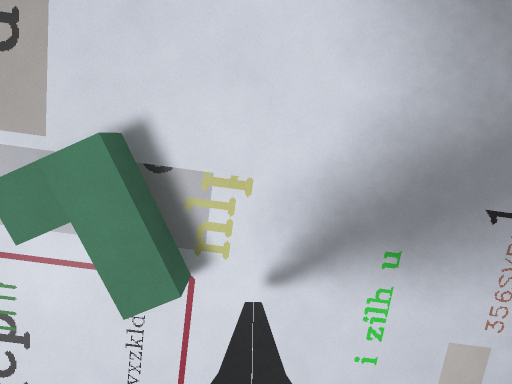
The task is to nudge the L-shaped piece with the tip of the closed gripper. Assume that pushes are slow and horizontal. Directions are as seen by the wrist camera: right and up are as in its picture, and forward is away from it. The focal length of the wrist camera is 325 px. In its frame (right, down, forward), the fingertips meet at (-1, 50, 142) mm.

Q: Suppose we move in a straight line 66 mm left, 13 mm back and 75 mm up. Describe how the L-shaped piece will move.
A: It slides, and turns counterclockwise by about 10° (seen from above).

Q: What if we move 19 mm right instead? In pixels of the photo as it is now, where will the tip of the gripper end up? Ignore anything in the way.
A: (297, 306)

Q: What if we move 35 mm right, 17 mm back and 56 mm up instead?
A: (344, 176)

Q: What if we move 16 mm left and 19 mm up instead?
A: (215, 262)
